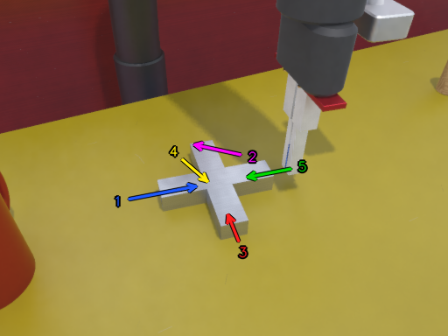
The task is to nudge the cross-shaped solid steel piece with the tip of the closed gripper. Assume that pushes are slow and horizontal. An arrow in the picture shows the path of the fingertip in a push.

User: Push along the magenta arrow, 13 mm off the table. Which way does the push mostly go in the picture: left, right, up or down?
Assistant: left

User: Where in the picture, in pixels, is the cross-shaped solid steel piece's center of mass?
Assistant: [216, 184]

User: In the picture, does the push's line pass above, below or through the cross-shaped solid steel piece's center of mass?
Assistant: Above it

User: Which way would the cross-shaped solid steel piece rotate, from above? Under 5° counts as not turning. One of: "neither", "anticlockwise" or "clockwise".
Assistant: anticlockwise
